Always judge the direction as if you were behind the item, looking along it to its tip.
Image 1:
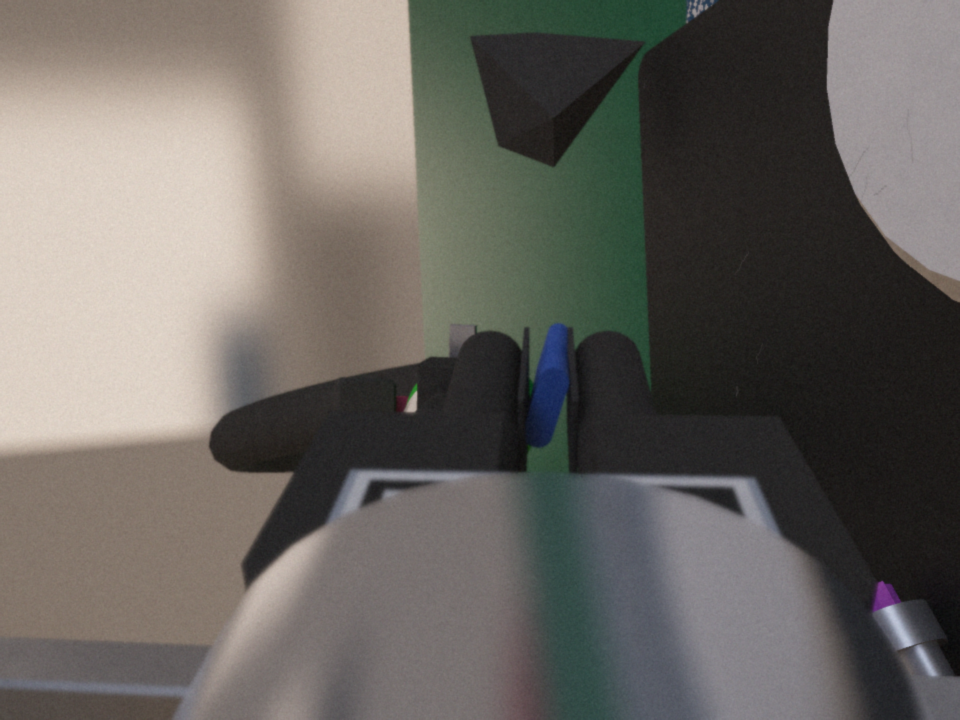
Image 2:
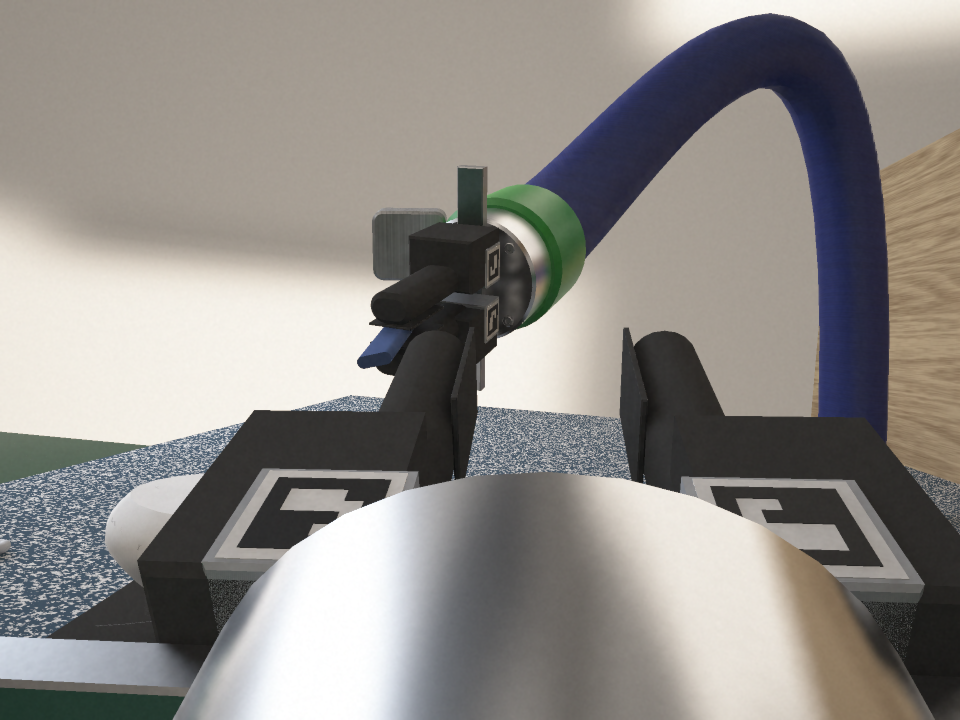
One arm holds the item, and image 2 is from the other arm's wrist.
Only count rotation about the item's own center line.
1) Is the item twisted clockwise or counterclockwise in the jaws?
Clockwise

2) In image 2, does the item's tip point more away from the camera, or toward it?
Toward
